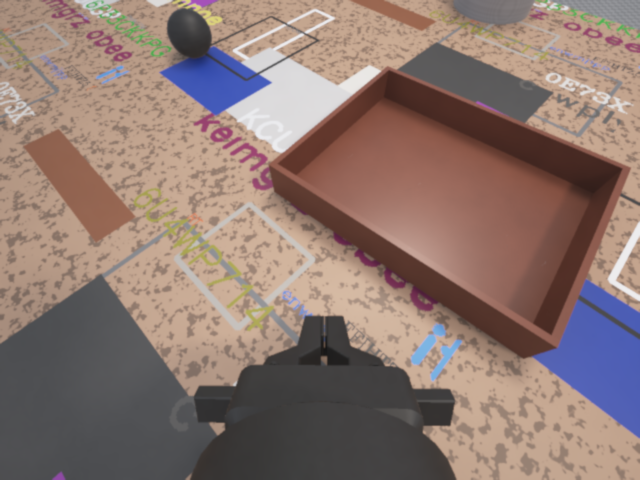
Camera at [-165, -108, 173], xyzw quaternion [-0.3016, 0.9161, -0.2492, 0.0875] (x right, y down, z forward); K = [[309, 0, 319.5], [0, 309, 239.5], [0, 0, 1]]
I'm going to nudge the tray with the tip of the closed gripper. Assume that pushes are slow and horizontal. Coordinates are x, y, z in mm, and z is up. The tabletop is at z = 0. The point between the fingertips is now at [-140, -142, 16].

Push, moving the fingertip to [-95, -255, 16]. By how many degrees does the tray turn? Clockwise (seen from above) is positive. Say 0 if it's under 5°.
29

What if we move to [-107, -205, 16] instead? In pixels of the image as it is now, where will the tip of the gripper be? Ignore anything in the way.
[341, 212]
